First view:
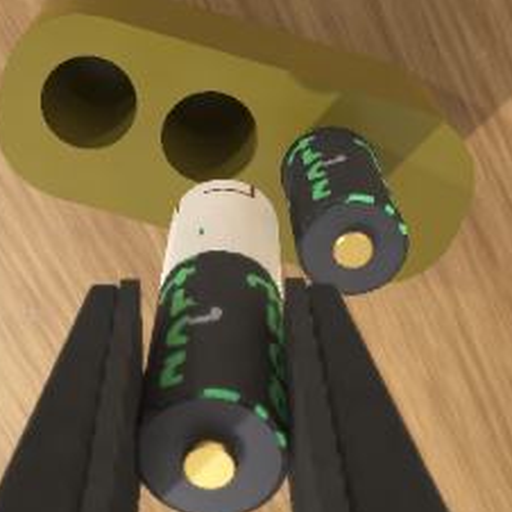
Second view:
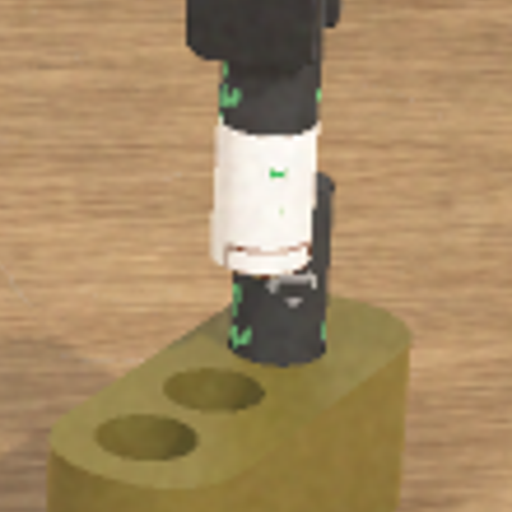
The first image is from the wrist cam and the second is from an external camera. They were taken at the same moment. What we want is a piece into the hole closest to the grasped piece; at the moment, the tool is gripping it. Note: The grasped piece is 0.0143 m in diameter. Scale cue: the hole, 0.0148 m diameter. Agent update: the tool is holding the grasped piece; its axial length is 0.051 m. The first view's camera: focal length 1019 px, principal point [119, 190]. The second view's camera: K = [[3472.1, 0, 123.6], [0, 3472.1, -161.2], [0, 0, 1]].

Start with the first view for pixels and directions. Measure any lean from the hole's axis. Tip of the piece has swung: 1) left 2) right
2
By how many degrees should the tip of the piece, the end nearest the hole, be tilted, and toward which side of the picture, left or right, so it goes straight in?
2.5° to the left
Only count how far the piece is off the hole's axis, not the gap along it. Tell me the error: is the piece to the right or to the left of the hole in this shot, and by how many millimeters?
To the right, 1.9 millimeters
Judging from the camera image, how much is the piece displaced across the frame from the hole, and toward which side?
1.9 mm toward the right
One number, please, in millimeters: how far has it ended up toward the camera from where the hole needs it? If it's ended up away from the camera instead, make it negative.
-5.4 mm
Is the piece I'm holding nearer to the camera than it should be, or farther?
It's farther than it should be.
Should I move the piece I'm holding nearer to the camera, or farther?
I should move it nearer.
